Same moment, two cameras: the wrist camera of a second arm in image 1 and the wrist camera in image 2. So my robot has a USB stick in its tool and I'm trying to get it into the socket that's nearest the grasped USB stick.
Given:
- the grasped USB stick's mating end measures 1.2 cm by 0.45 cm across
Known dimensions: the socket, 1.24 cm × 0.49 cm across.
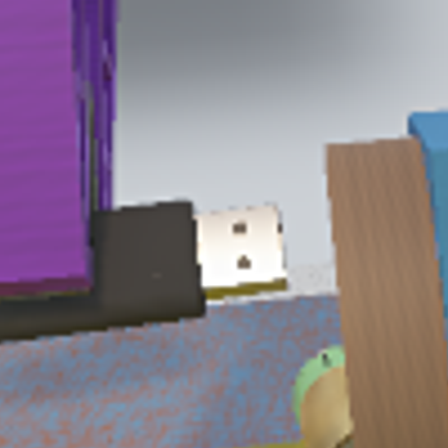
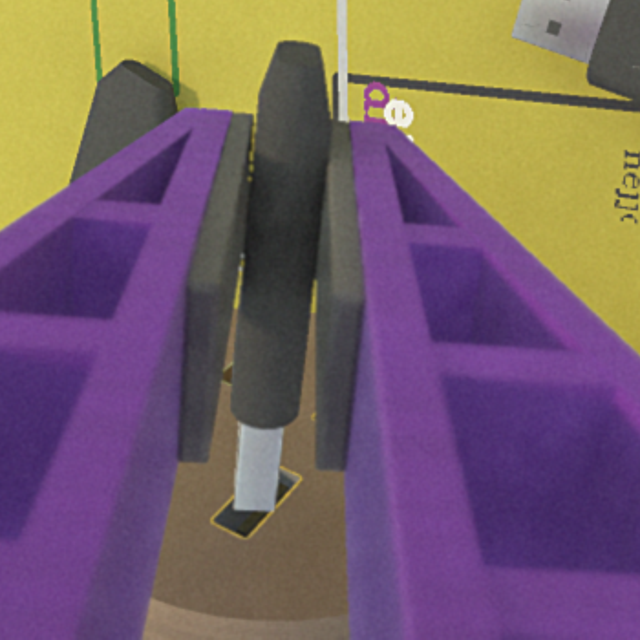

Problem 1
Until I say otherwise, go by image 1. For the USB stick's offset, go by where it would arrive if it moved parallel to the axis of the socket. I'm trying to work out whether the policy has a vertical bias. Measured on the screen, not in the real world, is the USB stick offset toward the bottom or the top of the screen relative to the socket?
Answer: Top

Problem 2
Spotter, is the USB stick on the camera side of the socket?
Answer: No

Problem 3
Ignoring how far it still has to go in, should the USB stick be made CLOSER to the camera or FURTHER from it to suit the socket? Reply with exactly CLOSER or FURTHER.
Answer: CLOSER

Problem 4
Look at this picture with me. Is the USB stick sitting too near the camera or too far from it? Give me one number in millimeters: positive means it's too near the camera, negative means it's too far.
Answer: -1 mm

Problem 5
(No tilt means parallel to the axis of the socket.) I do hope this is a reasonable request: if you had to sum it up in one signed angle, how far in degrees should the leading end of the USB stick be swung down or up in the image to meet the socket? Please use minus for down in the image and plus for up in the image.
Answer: -2°

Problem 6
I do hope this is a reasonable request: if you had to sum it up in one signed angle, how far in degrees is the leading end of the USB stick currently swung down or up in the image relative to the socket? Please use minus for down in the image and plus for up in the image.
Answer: +2°
